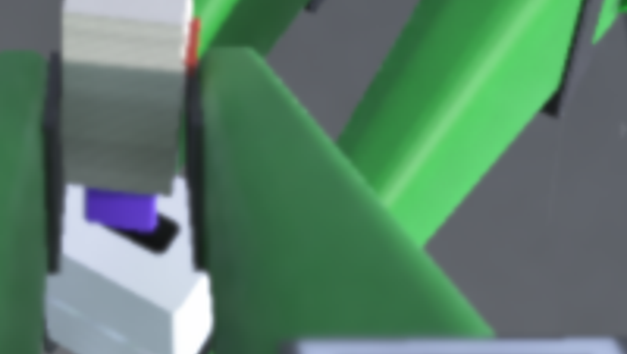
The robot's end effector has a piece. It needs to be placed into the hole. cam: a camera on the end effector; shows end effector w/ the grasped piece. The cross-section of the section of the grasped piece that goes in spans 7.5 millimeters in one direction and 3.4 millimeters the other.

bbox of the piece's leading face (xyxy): [82, 197, 157, 232]

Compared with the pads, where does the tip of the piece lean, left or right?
left
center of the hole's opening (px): (138, 223)

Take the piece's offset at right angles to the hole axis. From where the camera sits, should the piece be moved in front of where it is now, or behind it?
behind
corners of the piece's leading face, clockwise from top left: (86, 197), (157, 206), (153, 232), (82, 223)
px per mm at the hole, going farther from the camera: 7.8
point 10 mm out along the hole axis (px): (135, 171)

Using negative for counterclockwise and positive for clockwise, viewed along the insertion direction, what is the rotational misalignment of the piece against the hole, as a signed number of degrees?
-25°

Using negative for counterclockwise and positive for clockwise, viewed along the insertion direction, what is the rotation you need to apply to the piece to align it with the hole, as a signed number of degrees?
+25°

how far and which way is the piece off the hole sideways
1.9 mm left

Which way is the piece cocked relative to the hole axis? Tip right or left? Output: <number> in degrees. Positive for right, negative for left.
-4

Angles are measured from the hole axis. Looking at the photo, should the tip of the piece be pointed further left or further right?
It should be pointed further right.
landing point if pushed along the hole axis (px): (122, 249)
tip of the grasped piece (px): (119, 214)
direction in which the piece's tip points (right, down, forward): [-0.01, 0.75, 0.66]

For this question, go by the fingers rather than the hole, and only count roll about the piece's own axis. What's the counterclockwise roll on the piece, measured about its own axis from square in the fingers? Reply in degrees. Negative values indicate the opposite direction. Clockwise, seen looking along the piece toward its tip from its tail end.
-7
